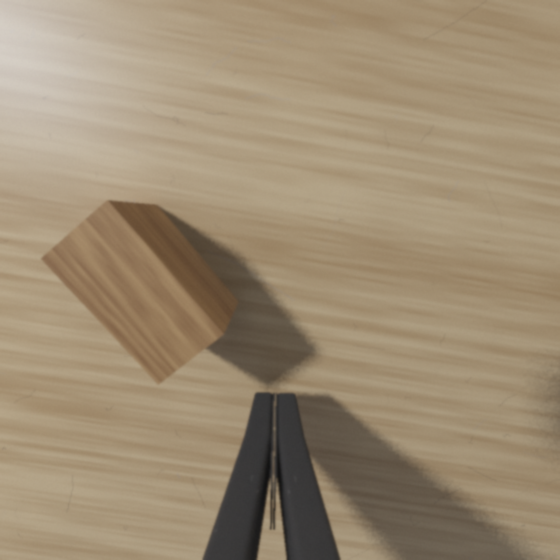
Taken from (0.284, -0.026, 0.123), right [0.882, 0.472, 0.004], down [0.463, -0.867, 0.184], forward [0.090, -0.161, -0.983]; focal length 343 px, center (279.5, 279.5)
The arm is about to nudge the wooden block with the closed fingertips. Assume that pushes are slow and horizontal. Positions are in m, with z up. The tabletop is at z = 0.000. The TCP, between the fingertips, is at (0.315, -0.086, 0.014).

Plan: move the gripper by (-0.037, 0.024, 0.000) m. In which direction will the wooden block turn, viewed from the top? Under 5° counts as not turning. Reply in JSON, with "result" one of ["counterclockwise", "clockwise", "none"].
{"result": "counterclockwise"}

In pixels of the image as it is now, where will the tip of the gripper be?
(208, 304)

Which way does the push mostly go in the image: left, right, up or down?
up

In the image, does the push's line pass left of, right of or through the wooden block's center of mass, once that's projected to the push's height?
Right of it
